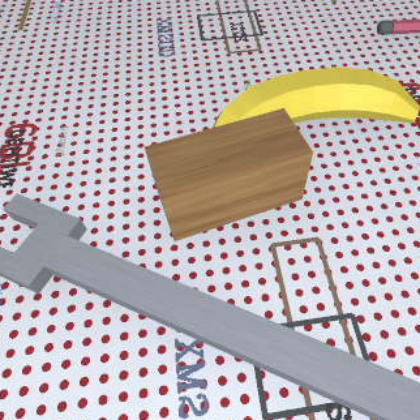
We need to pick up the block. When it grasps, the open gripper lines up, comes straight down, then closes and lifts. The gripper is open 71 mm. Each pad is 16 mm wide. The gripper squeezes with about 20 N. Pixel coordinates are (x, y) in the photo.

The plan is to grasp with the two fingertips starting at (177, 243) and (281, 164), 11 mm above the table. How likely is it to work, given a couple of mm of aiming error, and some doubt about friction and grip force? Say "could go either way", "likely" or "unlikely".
unlikely
